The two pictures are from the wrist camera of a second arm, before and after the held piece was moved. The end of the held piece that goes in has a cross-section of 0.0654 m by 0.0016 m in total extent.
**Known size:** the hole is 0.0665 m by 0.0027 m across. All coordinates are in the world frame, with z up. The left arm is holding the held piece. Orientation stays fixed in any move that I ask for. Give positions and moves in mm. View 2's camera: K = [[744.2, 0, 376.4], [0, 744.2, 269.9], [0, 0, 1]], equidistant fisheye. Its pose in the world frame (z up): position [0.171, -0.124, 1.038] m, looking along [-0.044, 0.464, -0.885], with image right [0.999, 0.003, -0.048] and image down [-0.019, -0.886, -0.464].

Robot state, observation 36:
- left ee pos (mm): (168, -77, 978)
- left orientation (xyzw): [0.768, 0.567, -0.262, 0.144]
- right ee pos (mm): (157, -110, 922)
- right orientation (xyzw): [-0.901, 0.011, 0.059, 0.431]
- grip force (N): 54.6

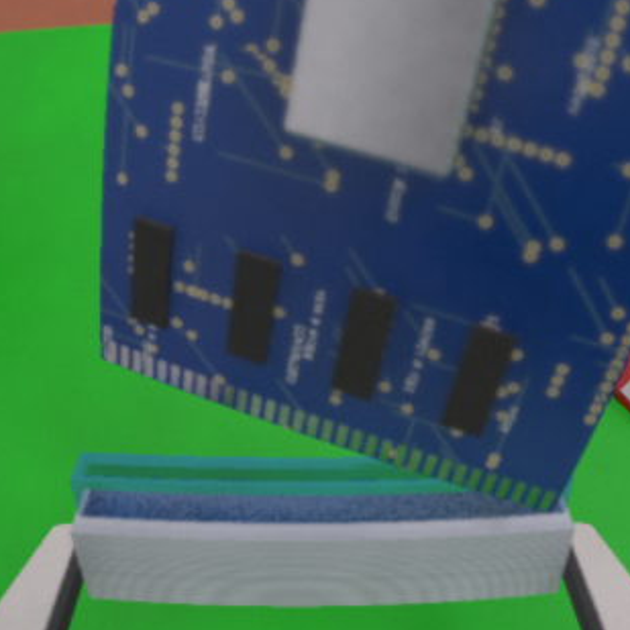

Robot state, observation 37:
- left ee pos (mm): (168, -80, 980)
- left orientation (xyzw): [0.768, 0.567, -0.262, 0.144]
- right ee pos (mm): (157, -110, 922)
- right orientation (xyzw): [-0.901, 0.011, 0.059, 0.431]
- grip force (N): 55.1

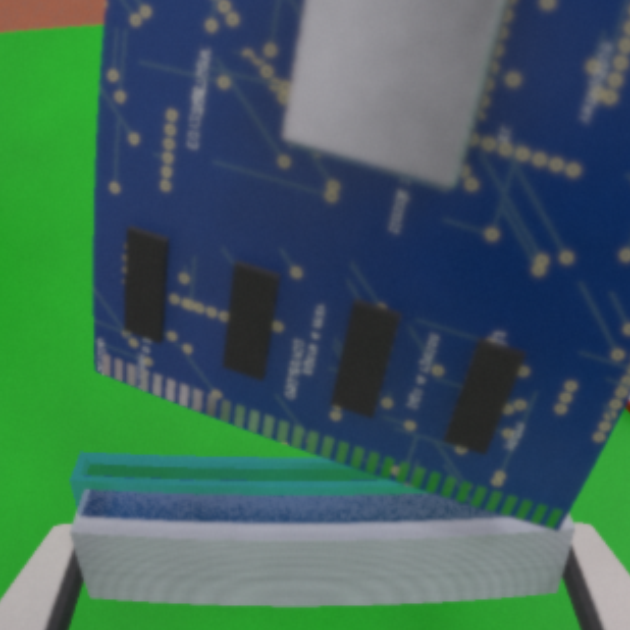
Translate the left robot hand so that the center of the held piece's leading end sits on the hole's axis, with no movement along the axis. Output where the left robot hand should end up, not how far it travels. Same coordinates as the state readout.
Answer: (168, -77, 978)

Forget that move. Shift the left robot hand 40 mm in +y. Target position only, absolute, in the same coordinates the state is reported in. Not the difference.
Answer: (168, -40, 980)

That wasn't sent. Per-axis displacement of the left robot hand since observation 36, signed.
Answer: (0, -3, 2)
